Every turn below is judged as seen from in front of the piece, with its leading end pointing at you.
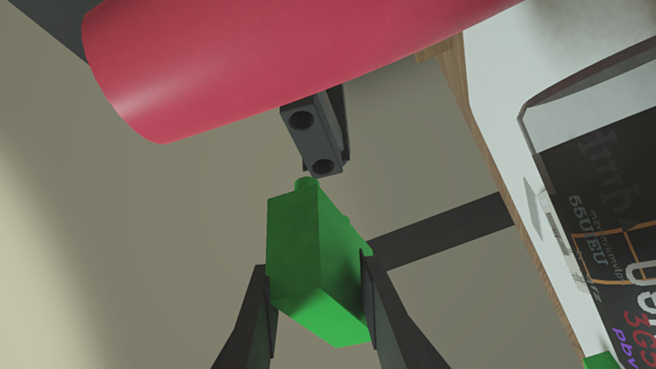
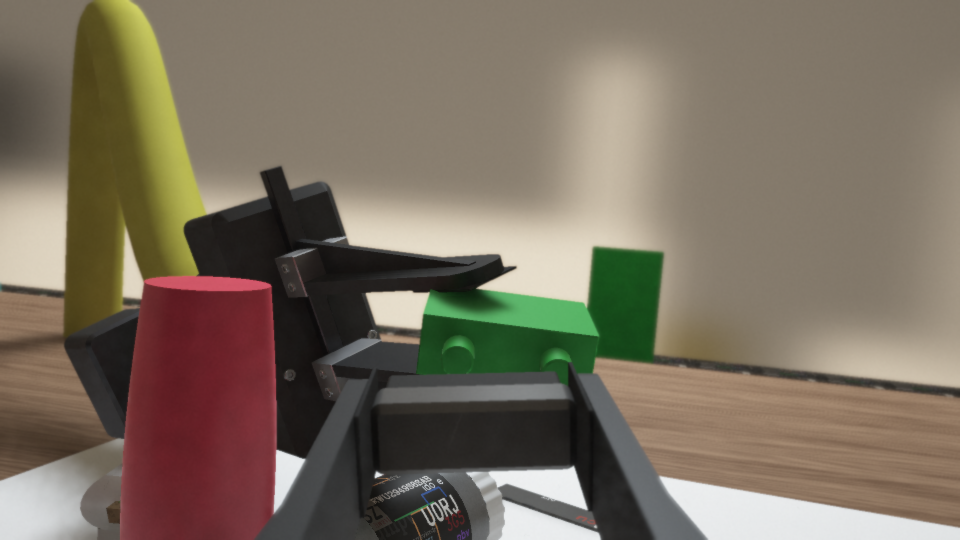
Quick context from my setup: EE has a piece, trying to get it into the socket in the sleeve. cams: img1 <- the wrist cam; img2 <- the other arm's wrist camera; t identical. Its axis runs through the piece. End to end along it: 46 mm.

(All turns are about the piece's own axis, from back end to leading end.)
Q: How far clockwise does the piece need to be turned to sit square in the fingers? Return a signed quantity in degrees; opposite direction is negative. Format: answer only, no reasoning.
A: -24

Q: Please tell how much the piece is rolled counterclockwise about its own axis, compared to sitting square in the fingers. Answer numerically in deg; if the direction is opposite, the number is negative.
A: -24
